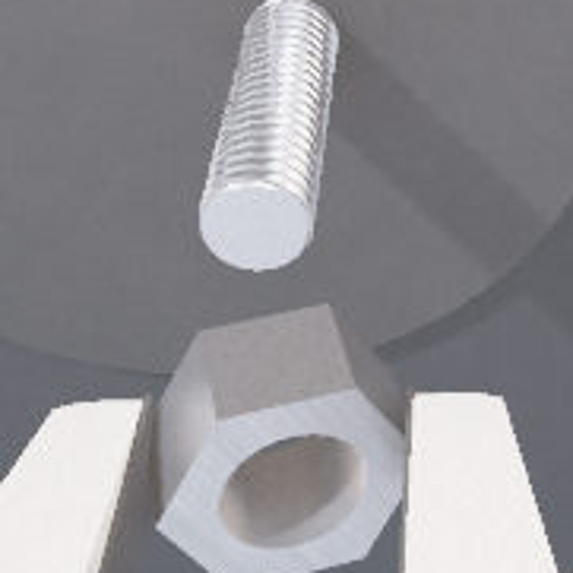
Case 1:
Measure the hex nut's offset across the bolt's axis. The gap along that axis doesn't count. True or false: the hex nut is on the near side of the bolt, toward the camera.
True
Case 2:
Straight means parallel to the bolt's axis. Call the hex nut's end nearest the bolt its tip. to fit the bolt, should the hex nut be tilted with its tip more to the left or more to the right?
right
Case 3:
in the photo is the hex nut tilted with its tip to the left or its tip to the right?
left
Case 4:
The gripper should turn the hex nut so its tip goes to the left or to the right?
So the tip goes to the right.
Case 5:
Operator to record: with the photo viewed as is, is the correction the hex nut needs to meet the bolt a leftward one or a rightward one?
Leftward
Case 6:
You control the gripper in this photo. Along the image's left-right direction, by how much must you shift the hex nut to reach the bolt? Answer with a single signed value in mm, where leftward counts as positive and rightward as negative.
+4.2 mm
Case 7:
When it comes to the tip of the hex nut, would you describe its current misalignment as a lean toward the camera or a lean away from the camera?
Away
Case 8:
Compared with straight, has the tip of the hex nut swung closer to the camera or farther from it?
farther
